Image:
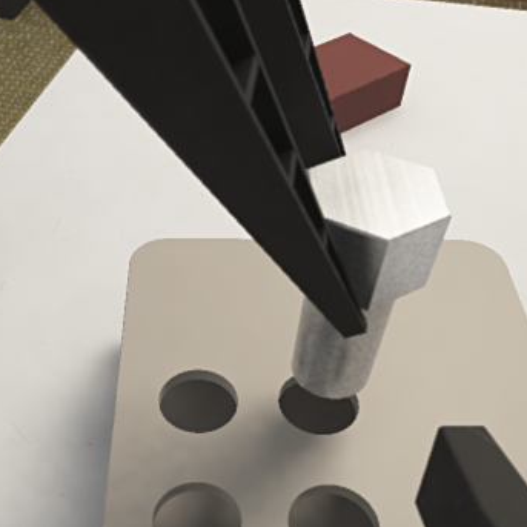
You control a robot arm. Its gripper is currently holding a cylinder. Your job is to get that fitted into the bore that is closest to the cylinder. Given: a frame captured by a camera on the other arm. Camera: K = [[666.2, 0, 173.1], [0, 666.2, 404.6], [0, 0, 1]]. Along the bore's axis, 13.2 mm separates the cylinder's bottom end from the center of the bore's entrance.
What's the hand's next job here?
It's lined up and straight, so guide it straight in.
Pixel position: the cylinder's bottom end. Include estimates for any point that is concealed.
[328, 372]
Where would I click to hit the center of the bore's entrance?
[318, 401]
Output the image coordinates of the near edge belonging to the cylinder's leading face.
[322, 395]
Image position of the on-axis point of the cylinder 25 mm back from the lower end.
[346, 305]
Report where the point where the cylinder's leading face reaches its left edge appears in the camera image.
[298, 365]
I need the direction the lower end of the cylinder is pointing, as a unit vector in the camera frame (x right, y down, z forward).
[0.02, 0.60, 0.80]
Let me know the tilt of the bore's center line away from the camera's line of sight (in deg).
38
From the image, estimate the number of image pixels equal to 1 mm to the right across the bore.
3.6
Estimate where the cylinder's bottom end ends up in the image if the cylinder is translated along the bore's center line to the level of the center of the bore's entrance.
[321, 402]
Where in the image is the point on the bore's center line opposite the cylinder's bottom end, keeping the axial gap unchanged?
[326, 372]
